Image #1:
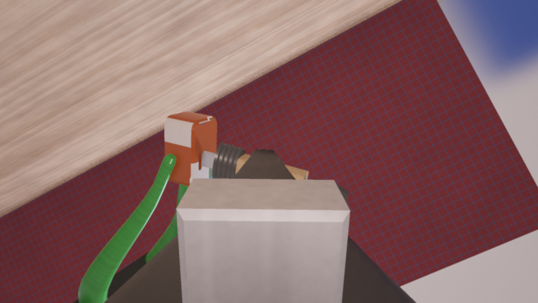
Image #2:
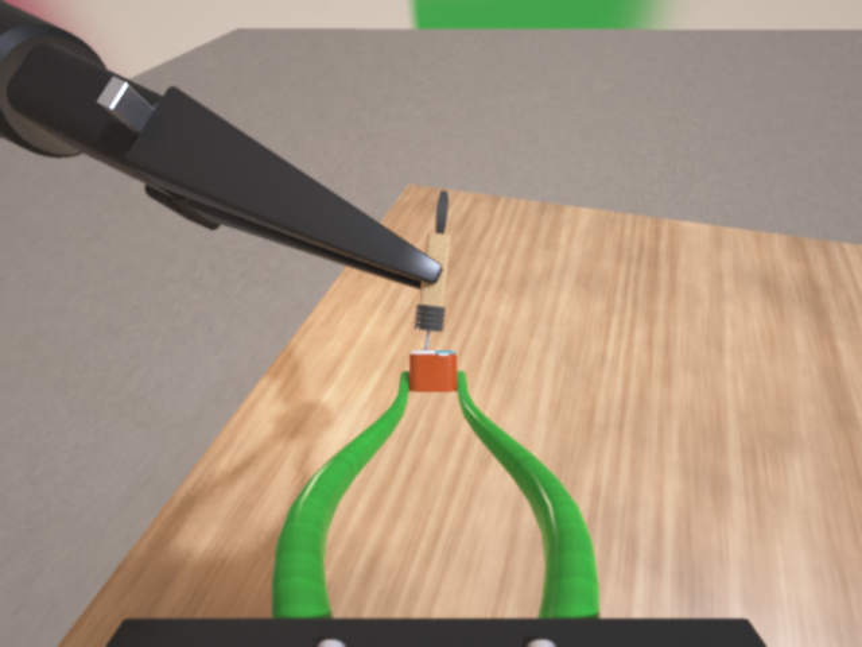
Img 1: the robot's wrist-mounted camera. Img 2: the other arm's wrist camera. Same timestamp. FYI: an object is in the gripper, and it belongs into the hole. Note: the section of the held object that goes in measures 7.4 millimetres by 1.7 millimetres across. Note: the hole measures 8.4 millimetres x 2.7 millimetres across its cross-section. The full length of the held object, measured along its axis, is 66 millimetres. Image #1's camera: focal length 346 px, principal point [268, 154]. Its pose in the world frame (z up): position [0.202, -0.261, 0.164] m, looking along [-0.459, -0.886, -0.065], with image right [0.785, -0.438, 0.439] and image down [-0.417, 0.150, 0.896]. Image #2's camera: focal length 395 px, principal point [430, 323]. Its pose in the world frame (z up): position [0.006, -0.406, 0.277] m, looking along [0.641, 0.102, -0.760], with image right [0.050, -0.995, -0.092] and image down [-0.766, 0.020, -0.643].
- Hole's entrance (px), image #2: [422, 350]
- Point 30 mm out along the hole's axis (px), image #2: [422, 279]
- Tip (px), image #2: [426, 348]
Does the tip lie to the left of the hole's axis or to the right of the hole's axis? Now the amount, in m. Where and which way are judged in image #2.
0.0015 m right
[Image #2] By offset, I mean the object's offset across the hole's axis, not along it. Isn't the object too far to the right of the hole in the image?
Yes
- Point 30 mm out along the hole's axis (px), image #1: [259, 176]
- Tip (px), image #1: [203, 158]
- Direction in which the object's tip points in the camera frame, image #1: [-0.93, -0.25, 0.26]
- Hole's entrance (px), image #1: [200, 161]
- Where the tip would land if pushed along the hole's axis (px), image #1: [202, 158]
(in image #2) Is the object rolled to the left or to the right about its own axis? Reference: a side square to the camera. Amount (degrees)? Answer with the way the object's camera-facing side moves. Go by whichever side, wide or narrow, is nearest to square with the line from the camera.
Unclear from this view: probably between 7° left and 29° right. I'd look again from closer, or from another side.
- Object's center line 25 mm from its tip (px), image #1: [253, 173]
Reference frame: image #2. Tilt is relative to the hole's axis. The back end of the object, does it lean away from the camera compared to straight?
No
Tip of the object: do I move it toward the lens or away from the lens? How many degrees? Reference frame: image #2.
Toward the lens, 5°
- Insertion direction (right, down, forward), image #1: [-0.90, -0.20, 0.39]
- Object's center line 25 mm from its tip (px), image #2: [433, 290]
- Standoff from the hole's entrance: 0.0005 m
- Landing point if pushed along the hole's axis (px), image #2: [426, 350]
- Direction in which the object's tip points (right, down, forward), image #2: [-0.11, 0.99, 0.03]
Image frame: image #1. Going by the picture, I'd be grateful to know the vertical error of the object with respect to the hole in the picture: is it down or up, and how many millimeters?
Up, 1.8 mm
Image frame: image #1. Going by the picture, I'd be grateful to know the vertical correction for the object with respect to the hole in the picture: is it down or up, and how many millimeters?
Down, 1.8 mm
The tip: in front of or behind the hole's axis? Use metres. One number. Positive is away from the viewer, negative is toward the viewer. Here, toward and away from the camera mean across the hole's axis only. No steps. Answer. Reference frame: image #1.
0.0008
